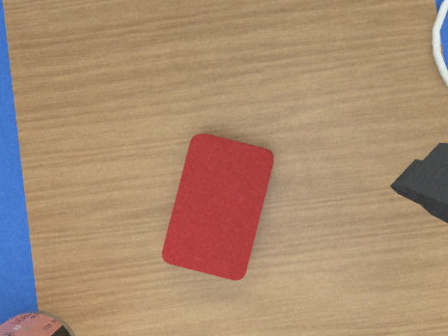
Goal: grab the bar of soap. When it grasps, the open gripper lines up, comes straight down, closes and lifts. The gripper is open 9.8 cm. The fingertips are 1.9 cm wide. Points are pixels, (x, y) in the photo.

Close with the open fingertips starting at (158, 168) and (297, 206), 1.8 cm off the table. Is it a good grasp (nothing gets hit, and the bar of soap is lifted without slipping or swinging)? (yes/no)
yes
